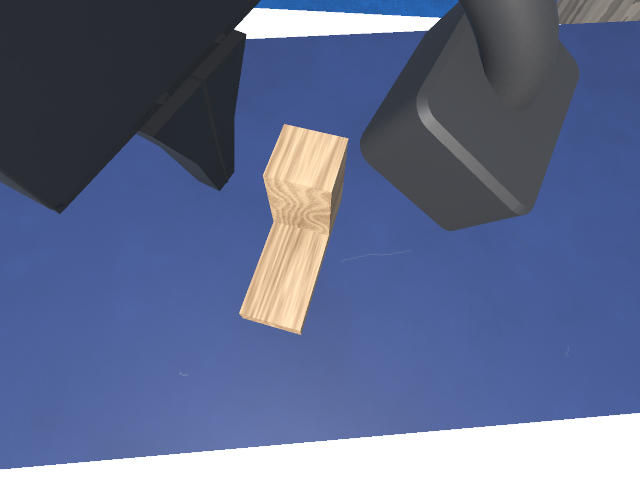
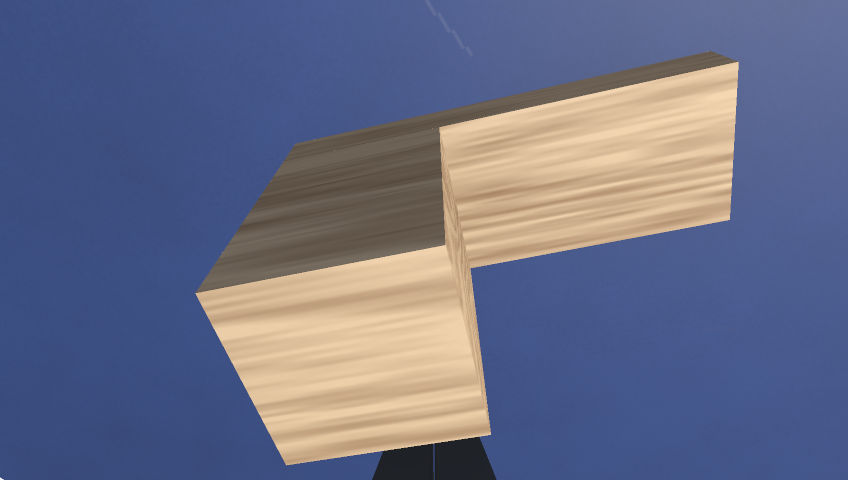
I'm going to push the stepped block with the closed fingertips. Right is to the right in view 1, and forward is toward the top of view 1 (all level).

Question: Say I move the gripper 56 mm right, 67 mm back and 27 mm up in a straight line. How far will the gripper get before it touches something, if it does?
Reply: About 34 mm
